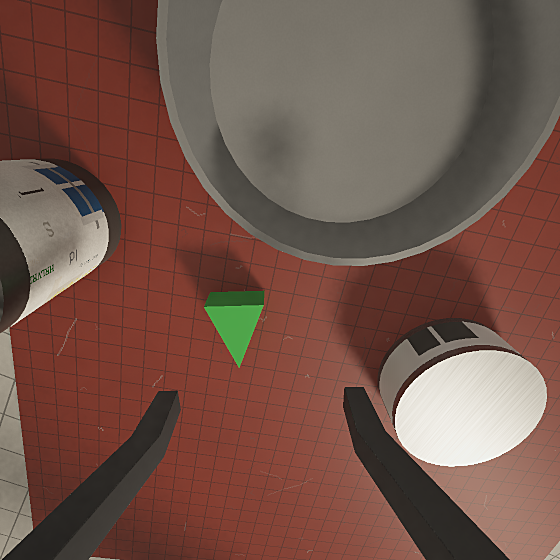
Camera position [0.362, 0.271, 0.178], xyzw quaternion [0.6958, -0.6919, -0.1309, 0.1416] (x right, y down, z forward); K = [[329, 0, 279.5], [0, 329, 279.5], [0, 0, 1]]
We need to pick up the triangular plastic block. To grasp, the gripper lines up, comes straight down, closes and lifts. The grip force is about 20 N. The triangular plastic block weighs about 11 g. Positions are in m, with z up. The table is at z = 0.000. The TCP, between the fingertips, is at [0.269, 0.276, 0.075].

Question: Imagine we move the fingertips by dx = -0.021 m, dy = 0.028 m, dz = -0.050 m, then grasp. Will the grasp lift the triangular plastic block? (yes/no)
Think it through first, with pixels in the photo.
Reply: Open fingertips: [156, 366] and [273, 364]
Their height above the table: 0.026 m
Way in: clear.
Between the pads: nothing. They close 0.006 m short of it.
Answer: no

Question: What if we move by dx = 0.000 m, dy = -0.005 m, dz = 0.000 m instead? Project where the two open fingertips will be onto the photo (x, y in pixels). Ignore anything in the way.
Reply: [192, 400] and [356, 397]

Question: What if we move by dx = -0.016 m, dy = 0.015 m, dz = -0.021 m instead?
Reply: [162, 395] and [299, 393]

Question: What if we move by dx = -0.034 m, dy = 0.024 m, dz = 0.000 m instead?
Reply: [132, 462] and [282, 458]

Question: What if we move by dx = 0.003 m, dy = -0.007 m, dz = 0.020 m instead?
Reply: [182, 434] and [375, 430]
